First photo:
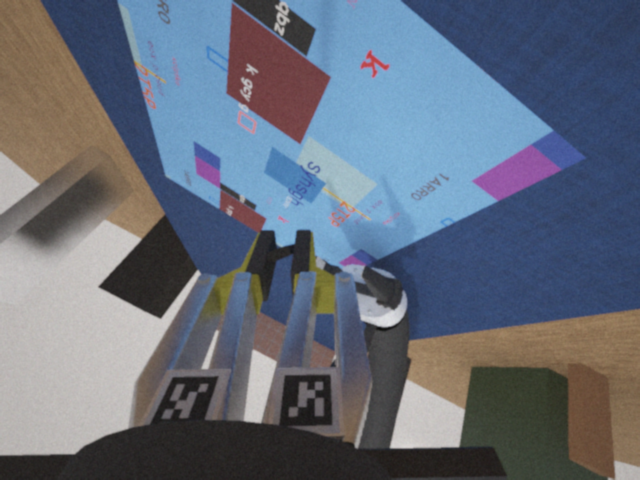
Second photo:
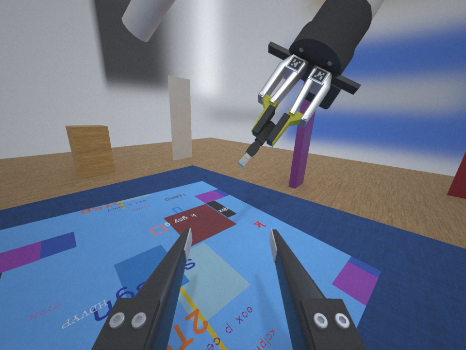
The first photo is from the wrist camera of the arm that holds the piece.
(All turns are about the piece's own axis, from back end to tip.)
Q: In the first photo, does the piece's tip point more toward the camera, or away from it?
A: away
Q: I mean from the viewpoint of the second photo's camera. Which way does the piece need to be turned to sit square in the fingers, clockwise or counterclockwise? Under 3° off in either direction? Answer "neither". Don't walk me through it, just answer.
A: counterclockwise
